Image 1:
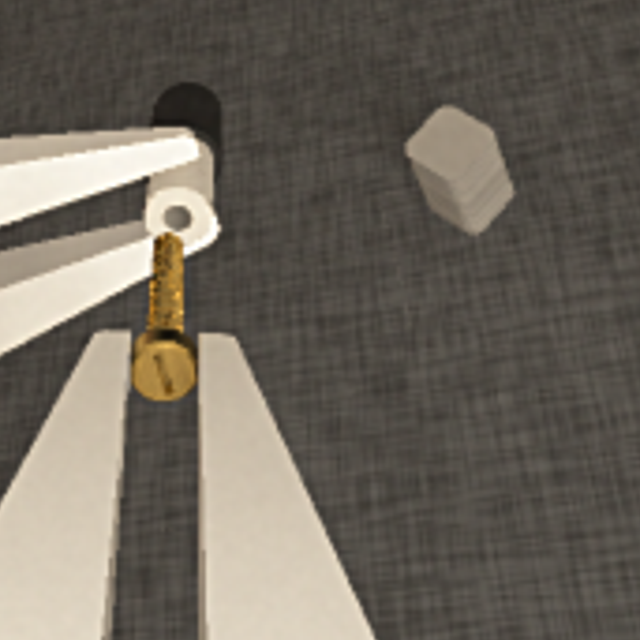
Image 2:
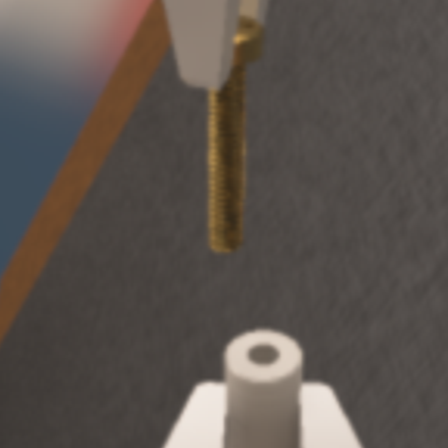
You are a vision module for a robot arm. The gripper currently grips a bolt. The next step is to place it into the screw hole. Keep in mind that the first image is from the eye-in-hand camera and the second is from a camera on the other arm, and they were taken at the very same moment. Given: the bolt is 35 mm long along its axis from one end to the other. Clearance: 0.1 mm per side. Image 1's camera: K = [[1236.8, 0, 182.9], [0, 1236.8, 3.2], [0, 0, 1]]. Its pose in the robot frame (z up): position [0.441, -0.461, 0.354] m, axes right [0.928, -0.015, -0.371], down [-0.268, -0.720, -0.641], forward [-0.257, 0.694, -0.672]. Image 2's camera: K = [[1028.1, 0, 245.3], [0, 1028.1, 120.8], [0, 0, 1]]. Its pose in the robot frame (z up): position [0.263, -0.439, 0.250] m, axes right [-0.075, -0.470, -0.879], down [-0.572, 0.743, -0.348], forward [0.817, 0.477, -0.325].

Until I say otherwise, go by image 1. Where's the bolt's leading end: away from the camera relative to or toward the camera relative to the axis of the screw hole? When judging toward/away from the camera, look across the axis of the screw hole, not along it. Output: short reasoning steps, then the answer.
Image 1: tip at (168, 245), screw hole at (177, 218)
Image 2: tip at (226, 244), screw hole at (263, 354)
Let g be the gap along the axis, d the offset away from image 1's camera, and s the offset to the right in image 1
s ≈ -1.1 mm
In image 1 it looks 4.4 mm out along the axis: 0.46 g + 0.89 d = 4.4
In image 2 it looks 15.9 mm out along the axis: 0.76 g - 0.22 d + 0.61 s = 15.9
Solving: g = 20.2 mm, d = -5.5 mm
Answer: Toward
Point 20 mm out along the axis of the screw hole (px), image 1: (171, 275)
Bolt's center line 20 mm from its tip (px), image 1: (165, 314)
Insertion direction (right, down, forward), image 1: [0.04, -0.30, 0.95]
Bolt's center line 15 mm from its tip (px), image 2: (227, 155)
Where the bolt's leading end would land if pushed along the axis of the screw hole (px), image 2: (227, 350)
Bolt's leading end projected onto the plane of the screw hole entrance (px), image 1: (174, 189)
